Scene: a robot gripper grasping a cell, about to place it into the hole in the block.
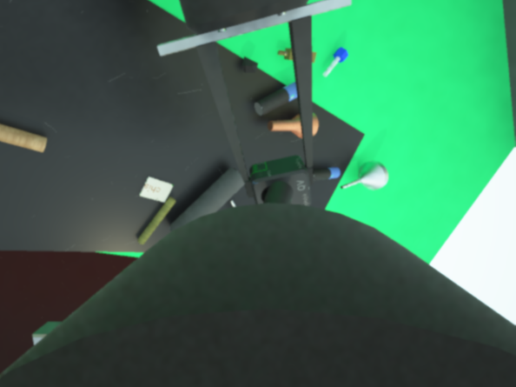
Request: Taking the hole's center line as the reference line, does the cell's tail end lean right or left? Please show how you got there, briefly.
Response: Tip at (281, 191)
10 mm back along its center line: (278, 199)
If it were straight, that would be at (283, 199)
The difference has a component of 4.7 px left
At about 1.43 px/mm, that's 4.7 / 1.43 = 3.3 mm
Its tail end leans asin(3.3 / 10) = 19° that way, so its tip points right
Final answer: Left

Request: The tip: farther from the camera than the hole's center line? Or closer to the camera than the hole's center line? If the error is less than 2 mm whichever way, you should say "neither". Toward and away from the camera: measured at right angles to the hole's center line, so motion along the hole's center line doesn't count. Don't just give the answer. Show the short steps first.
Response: Tip at (281, 191), hole at (273, 195)
Gap along the axis ≈ 3.6 mm
Pushed straight in, it lands at (280, 188)
Its miss has a component of 5.0 px closer to the camera
Scale that way ≈ 1.09 px/mm
Offset = 5.0 / 1.09 = 4.6 mm
Final answer: Closer

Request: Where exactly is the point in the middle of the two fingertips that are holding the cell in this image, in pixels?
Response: (268, 223)

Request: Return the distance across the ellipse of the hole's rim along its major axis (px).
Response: 26

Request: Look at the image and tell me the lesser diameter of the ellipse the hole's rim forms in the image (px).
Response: 21
